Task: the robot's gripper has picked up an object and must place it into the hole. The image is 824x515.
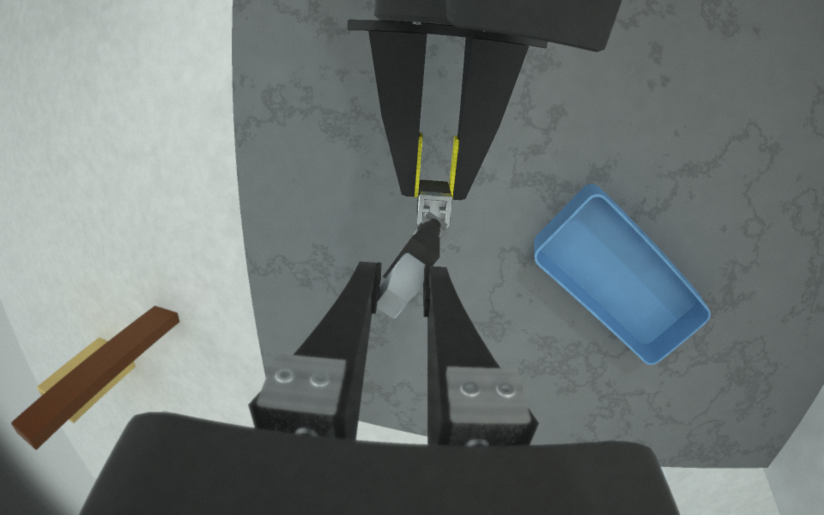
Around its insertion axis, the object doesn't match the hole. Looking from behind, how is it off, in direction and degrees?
Clockwise by 28.8°

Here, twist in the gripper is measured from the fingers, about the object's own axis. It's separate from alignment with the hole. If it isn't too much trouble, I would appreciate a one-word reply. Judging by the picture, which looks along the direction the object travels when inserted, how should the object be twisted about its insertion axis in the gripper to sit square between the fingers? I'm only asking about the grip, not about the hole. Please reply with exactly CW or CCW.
CCW

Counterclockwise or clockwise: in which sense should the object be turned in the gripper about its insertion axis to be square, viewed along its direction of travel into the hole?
Counterclockwise

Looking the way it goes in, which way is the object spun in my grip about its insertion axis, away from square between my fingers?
Clockwise

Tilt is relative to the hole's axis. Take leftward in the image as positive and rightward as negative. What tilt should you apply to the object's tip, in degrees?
14.7°

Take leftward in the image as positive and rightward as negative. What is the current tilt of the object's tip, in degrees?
-14.7°

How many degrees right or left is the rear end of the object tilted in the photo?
14.7° left.

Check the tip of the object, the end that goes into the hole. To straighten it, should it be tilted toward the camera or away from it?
Away from it

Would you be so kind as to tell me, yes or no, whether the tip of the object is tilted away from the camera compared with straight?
No

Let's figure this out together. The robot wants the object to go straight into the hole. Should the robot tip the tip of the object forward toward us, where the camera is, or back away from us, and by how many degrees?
Back away from us, 2.4 degrees.

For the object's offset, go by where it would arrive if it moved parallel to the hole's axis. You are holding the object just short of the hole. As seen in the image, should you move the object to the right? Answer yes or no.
Yes

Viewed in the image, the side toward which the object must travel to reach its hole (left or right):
Right

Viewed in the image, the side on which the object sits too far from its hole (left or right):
Left

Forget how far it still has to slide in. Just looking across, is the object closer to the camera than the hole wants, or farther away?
closer

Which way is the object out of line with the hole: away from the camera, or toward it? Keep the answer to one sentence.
It is out of line toward the camera.

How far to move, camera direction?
3.2 mm away from the camera.
